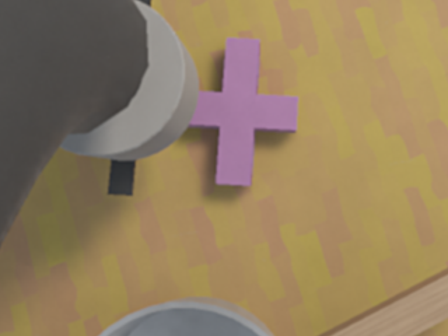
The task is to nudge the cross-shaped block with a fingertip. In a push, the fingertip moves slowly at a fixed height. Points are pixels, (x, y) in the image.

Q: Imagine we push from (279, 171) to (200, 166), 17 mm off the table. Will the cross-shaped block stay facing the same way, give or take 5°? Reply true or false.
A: false
